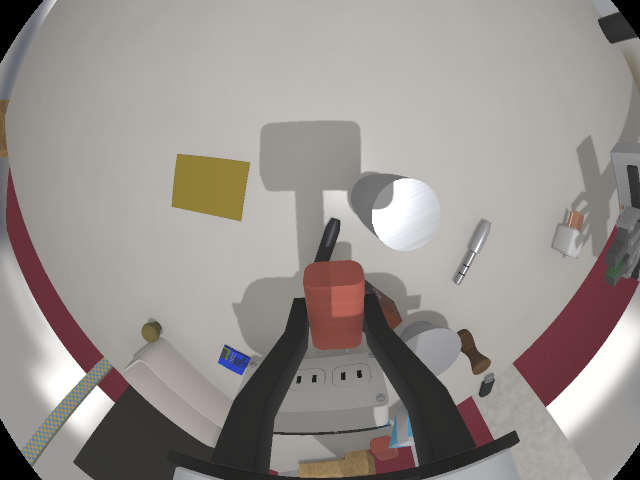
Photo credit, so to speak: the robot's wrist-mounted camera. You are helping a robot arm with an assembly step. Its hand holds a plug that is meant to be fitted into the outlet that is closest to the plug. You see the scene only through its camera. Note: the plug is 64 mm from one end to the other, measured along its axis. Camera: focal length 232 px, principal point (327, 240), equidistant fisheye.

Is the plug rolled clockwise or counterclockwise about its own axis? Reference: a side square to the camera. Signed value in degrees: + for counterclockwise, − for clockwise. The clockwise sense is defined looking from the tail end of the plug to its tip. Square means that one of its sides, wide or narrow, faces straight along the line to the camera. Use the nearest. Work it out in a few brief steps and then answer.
Across its tip, its midline runs from (327, 350) to (348, 349)
Square to the camera, that would run from (327, 350) to (348, 349)
So it's rolled about 0°
So: 0
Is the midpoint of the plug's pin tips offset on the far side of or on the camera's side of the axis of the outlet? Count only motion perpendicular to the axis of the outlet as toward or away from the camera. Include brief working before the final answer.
Tip at (337, 349), outlet at (351, 375)
Gap along the axis ≈ 35.6 mm
Pushed straight in, it lands at (344, 381)
Its miss has a component of 5.4 px towards the camera
Scale that way ≈ 0.93 px/mm
Offset = 5.4 / 0.93 = 5.8 mm
So: camera's side
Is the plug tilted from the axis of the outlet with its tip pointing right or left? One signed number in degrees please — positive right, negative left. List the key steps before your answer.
Tip at (337, 349)
50 mm back along its center line: (334, 294)
If it were straight, that would be at (324, 286)
The difference has a component of 8.3 px right
At about 1.79 px/mm, that's 8.3 / 1.79 = 4.6 mm
Its tail end leans asin(4.6 / 50) = 5° that way, so its tip points left
So: -5
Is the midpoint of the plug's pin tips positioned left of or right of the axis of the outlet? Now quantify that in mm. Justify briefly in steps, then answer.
Tip at (337, 349), outlet at (351, 375)
Gap along the axis ≈ 35.6 mm
Pushed straight in, it lands at (344, 381)
Its miss has a component of 8.1 px left
Scale that way ≈ 1.3 px/mm
Offset = 8.1 / 1.3 = 6.2 mm
So: left, 6.2 mm
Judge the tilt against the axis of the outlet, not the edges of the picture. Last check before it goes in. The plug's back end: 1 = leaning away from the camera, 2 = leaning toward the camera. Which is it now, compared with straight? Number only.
2
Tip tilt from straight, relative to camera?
11° away from the camera.
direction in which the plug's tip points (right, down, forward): [0.06, 0.90, 0.44]
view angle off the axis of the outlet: 41°
